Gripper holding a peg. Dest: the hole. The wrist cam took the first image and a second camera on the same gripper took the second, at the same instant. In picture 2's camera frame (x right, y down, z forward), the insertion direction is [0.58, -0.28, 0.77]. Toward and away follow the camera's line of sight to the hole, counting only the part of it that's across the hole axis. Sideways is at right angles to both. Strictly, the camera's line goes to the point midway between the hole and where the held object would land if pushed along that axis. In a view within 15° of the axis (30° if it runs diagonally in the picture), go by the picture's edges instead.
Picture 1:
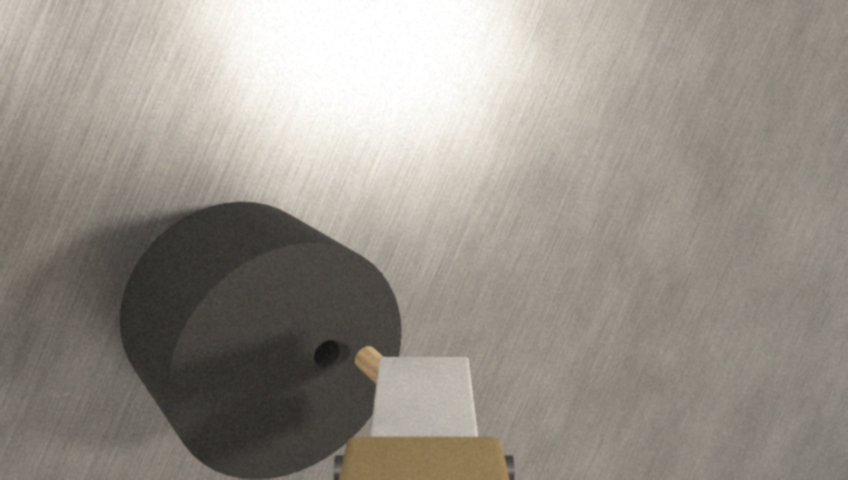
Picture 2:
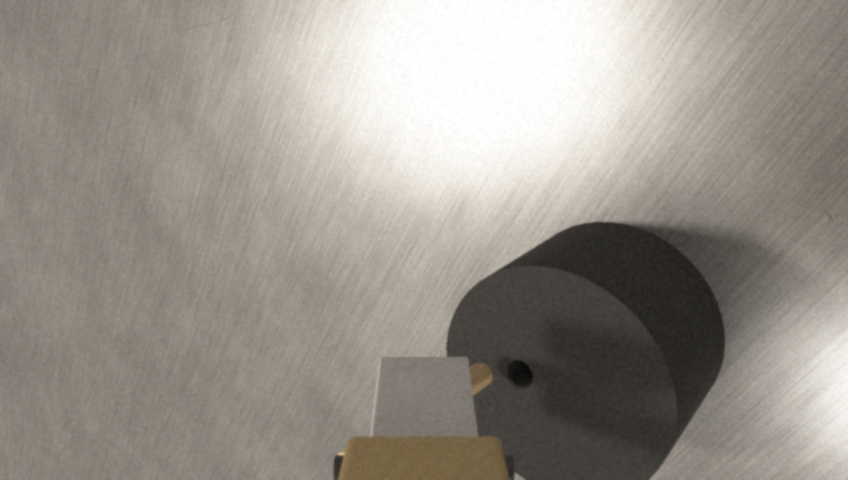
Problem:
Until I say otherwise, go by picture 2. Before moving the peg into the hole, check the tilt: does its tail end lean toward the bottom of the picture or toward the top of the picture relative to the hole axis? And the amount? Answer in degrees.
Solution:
3 degrees up
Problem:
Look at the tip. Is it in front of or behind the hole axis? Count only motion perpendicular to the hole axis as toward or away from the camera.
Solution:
Behind
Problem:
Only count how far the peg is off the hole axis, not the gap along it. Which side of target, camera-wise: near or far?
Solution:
Far.
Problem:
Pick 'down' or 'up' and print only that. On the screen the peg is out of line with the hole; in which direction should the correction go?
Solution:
down
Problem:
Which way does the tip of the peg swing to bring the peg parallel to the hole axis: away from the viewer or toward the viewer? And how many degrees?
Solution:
3 degrees toward
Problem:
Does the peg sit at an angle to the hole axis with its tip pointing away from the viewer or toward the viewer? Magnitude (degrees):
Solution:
3 degrees away
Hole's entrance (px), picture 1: (327, 354)
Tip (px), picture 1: (365, 357)
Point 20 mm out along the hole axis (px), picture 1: (368, 388)
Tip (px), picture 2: (482, 374)
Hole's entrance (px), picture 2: (519, 374)
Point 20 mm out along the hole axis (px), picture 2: (478, 409)
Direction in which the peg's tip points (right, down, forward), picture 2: [0.58, -0.21, 0.79]
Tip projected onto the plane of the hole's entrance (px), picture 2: (494, 364)
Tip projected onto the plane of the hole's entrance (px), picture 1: (353, 347)
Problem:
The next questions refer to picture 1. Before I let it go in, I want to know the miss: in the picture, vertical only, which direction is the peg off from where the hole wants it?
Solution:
Up
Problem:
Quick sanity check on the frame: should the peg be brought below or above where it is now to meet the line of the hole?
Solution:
Below
